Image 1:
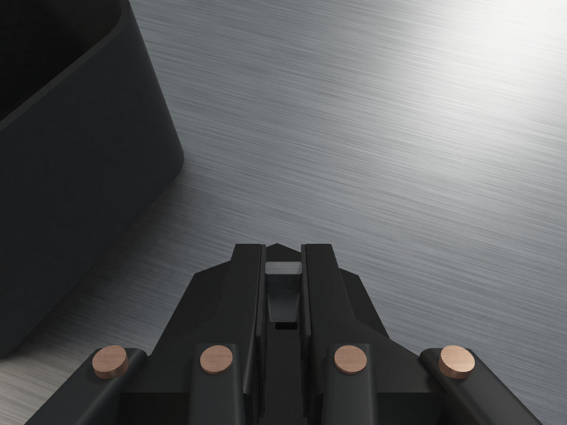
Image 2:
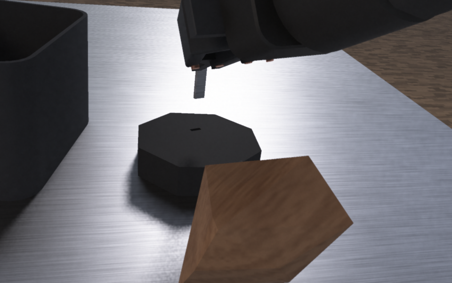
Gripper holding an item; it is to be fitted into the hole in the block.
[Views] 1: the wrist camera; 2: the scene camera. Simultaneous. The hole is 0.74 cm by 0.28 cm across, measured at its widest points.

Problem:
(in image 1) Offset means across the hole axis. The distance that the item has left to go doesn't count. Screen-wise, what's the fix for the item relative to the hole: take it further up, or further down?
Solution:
Take it further up on the screen.

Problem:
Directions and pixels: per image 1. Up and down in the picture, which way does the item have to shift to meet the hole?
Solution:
Up

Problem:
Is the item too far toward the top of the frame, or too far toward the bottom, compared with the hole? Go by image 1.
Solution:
Too far toward the bottom

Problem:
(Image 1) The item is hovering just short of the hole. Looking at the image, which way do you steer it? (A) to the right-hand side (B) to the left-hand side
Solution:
A
